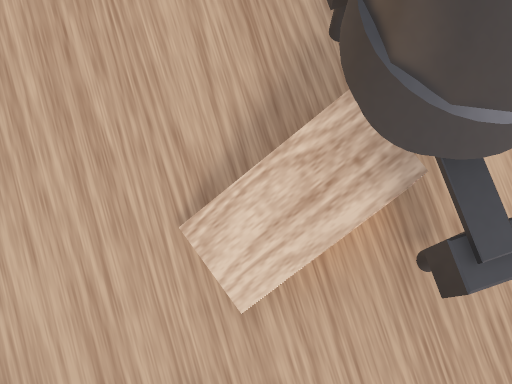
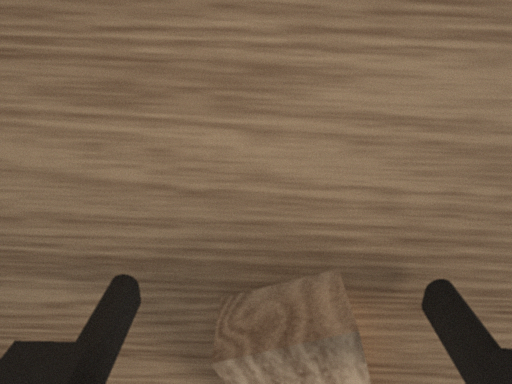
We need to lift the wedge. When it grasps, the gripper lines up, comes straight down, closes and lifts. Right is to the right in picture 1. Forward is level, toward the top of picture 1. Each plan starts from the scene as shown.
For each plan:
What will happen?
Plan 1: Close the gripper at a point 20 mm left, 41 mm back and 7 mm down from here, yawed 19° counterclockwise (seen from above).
It's held firmly, and lifts cleanly.
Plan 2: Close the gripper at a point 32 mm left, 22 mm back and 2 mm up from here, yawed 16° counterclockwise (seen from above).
It's held firmly, and lifts cleanly.
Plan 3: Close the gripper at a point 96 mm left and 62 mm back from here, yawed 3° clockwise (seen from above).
The fingers miss it, and close on air.
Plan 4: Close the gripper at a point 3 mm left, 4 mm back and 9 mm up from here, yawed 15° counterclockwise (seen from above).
It's held firmly, and lifts cleanly.
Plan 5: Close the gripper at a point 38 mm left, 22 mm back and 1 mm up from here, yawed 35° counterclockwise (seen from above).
It's held firmly, and lifts cleanly.
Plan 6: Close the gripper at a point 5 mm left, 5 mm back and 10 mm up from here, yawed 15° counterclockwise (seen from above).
It's held firmly, and lifts cleanly.
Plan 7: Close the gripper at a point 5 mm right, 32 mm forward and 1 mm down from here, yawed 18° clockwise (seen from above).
A finger hits the wedge on the way in.
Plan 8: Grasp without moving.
It slips out as the fingers close.
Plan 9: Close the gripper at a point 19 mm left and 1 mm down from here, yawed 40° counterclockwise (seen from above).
It's held firmly, and lifts cleanly.
